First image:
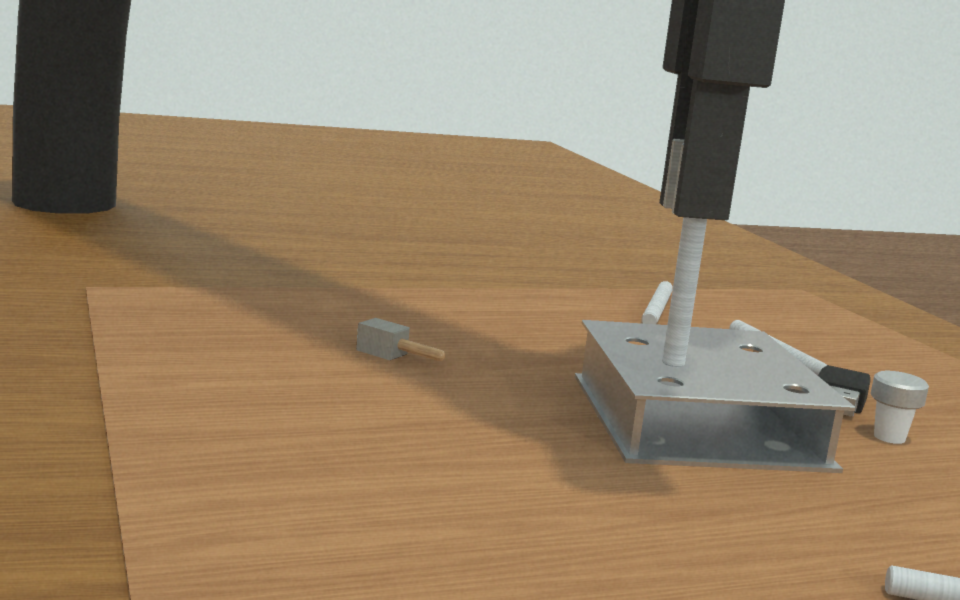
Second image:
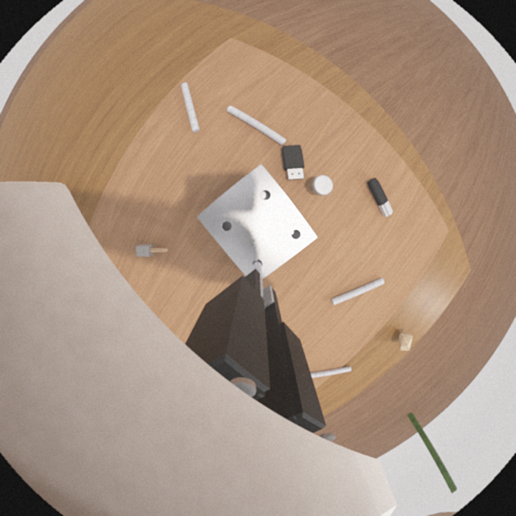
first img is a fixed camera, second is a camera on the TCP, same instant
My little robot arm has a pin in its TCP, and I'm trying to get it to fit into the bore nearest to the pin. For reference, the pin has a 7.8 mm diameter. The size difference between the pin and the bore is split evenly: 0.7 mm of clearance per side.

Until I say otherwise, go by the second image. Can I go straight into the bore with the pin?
Yes. It's lined up and straight, so push it straight in.
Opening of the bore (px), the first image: (670, 381)
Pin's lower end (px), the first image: (673, 364)
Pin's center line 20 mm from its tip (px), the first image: (681, 308)
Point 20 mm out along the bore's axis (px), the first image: (679, 326)
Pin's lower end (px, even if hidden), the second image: (257, 265)
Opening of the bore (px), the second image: (257, 264)
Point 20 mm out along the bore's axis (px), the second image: (257, 270)
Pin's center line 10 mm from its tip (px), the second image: (257, 268)
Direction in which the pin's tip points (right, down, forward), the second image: [0.00, -0.23, 0.97]
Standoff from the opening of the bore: 6.3 mm
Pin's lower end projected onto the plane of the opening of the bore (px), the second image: (257, 264)
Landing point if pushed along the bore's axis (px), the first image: (670, 381)
